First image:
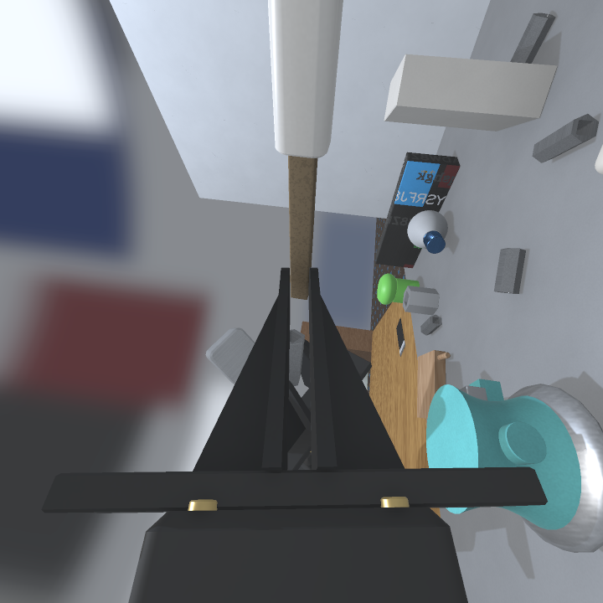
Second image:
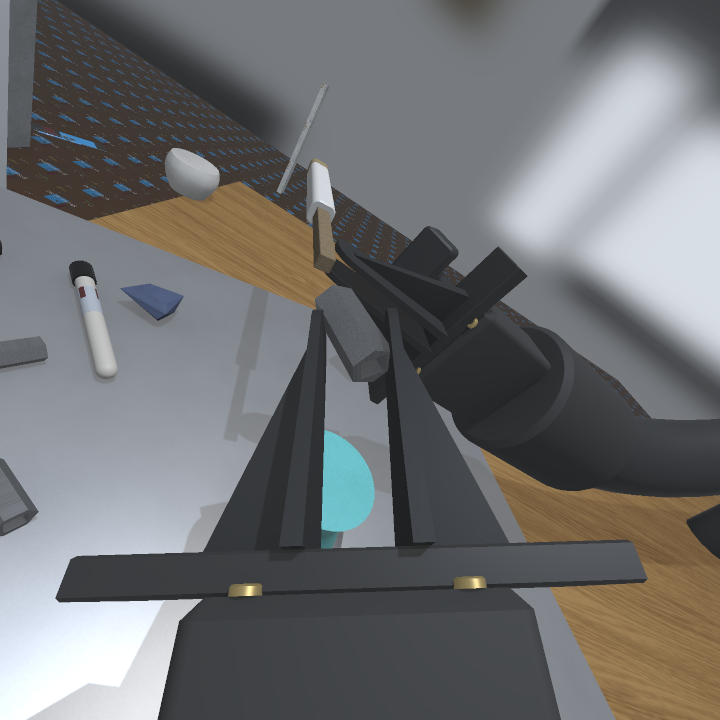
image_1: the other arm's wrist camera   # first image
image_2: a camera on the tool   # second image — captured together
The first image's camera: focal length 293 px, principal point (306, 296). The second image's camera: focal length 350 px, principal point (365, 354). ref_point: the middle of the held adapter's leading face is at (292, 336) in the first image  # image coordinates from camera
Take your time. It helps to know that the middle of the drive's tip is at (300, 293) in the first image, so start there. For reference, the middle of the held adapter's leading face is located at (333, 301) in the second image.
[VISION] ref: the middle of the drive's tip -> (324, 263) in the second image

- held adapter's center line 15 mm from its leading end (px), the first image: (289, 361)
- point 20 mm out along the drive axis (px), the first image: (299, 323)
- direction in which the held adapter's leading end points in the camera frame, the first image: [0.09, -0.87, -0.49]
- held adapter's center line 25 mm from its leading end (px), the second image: (370, 363)
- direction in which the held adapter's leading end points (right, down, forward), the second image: [-0.43, -0.70, 0.57]
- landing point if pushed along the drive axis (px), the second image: (328, 255)
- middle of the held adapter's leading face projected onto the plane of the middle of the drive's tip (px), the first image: (291, 291)
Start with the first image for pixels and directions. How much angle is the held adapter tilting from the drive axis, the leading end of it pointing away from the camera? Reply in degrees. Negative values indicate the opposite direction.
21
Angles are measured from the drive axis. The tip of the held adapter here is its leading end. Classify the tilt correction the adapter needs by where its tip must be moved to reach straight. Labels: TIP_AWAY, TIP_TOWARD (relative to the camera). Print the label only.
TIP_TOWARD
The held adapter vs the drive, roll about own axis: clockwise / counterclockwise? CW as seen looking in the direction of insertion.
counterclockwise
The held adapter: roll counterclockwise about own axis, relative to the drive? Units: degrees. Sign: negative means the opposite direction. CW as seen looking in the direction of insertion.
30
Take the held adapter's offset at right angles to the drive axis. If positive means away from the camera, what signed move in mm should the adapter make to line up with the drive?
-0.8 mm
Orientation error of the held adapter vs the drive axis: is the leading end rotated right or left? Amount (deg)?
right, 4 degrees
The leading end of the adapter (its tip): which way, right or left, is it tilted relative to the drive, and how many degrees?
Right, 4°
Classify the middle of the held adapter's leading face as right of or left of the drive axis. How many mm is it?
left, 3.4 mm
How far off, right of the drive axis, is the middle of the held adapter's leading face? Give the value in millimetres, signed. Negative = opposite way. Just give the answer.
-3.4
